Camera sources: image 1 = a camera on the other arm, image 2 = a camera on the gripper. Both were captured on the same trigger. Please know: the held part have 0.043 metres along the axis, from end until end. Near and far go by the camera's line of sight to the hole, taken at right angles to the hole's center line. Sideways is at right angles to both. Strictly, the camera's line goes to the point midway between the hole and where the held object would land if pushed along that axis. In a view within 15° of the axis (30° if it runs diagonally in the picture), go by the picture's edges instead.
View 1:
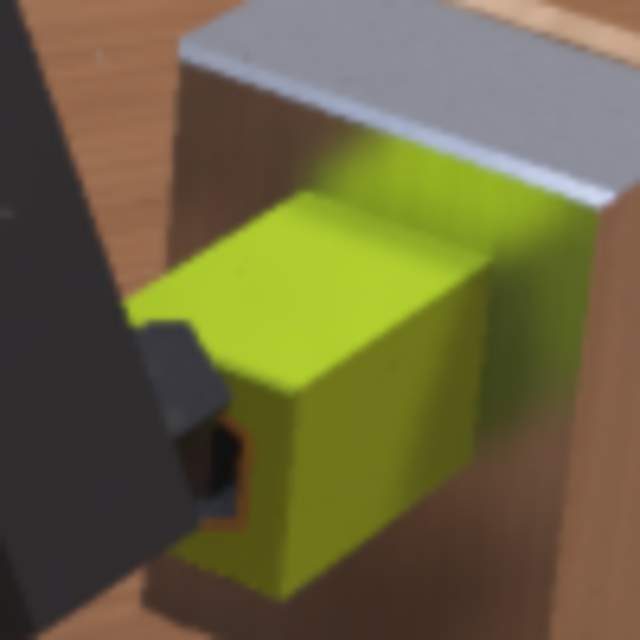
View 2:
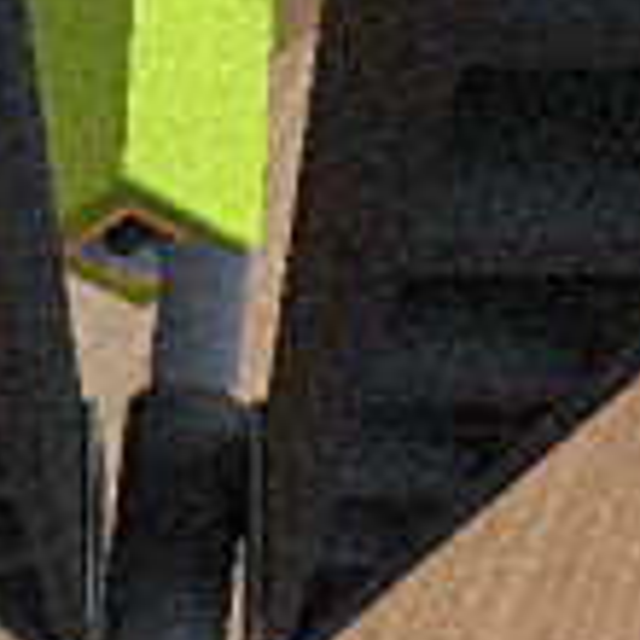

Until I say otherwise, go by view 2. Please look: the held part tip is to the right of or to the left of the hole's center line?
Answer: Right
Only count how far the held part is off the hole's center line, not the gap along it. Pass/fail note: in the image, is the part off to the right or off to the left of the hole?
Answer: Off to the right
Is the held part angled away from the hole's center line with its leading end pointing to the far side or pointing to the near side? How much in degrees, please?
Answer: Near side, 1 deg
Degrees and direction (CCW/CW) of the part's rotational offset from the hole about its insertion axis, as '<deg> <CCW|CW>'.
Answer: 41 CCW
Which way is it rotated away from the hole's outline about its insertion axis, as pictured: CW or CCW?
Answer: CCW
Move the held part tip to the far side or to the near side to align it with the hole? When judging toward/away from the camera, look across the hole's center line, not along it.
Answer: Far side
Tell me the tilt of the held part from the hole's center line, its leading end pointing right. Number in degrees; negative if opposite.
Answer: 4
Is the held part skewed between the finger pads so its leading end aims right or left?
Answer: Right
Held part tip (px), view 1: [178, 375]
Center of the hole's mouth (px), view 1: [190, 458]
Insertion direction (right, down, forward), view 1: [0.55, -0.33, 0.77]
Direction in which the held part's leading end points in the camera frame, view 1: [0.58, -0.37, 0.72]
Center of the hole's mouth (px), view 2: [134, 249]
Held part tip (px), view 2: [207, 267]
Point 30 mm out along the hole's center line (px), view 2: [117, 589]
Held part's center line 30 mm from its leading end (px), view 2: [165, 622]
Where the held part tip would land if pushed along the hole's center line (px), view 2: [209, 218]
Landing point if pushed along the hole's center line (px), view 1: [214, 352]
